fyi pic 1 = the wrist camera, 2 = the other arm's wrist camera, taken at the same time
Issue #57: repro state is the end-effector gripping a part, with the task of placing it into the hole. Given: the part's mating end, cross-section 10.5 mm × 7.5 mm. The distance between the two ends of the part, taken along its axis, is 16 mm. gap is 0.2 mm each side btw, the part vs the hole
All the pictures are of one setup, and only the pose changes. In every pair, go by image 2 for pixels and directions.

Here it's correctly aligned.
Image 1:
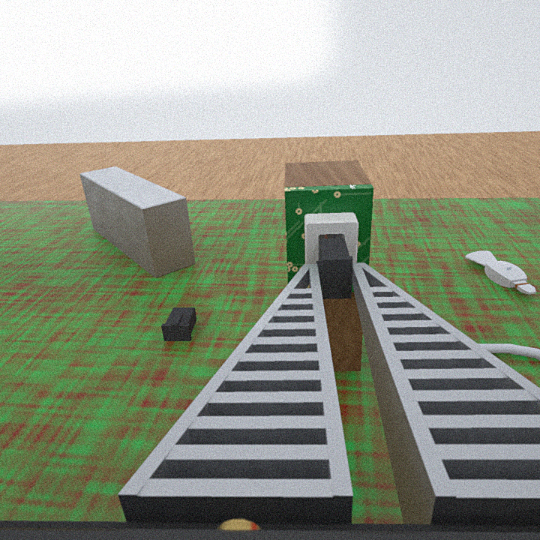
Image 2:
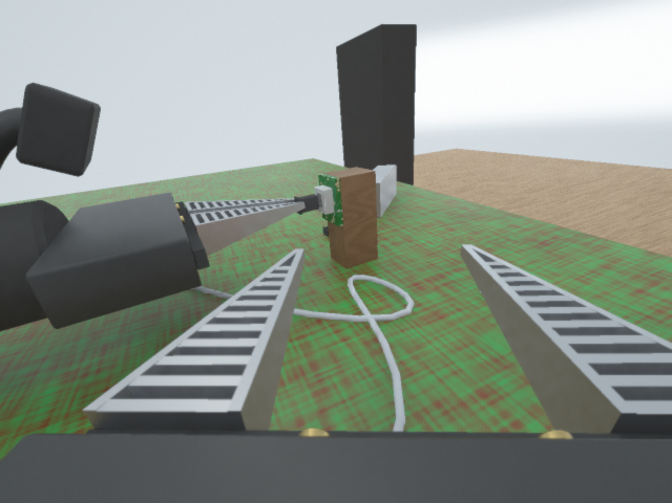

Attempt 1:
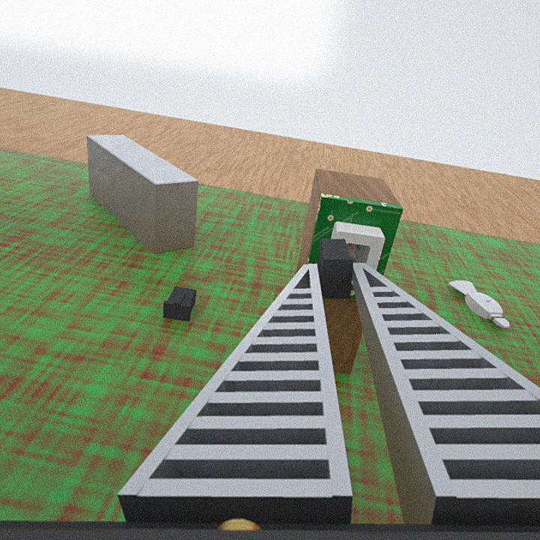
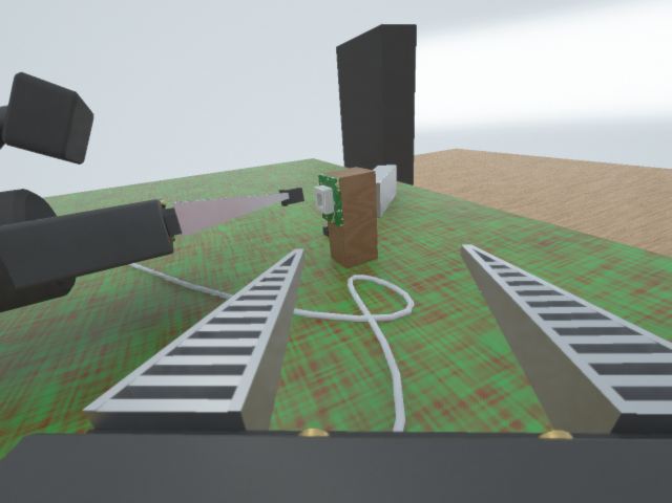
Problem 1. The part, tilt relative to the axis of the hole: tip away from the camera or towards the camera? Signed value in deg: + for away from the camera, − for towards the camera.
0

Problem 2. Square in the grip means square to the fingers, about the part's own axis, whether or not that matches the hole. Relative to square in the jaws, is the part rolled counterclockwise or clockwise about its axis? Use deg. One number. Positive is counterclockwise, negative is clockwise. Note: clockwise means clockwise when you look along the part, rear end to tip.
-2

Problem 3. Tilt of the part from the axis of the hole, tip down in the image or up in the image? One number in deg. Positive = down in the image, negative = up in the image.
0

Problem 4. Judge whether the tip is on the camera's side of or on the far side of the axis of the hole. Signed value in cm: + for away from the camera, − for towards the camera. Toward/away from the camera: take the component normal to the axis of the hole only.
0.8

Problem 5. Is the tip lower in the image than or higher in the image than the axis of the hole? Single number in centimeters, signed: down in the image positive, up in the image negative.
-0.8
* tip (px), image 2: (301,194)
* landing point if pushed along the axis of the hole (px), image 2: (313,191)
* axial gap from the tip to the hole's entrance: 1.0 cm
